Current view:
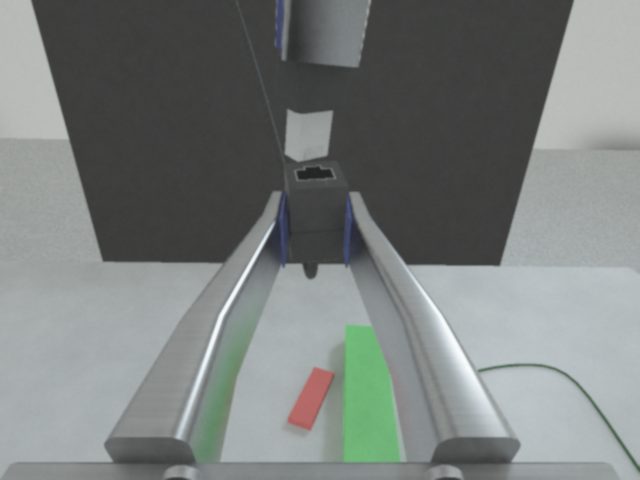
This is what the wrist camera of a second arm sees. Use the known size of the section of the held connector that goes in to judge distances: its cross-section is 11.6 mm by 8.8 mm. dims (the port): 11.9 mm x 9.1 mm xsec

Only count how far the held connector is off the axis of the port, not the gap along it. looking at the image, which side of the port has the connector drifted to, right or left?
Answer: left

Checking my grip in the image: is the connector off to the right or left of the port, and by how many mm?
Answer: Left, 2.8 mm

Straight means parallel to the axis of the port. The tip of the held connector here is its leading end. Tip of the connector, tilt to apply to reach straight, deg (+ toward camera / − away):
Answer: -3°

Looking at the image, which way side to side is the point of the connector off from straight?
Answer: Left

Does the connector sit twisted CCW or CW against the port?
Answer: It sits twisted 30° CCW.
